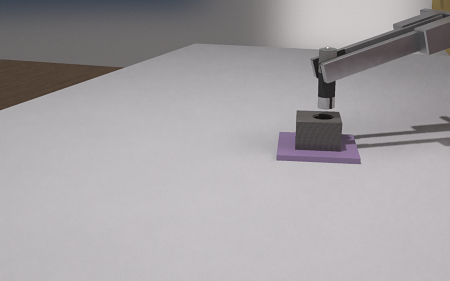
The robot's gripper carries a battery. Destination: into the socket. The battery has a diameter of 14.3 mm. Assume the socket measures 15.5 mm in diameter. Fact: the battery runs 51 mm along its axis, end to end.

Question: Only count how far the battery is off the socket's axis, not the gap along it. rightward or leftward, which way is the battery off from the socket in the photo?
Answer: rightward

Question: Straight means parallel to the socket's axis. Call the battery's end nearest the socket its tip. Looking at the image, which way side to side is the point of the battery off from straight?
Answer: Right

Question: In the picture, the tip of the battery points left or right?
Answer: right
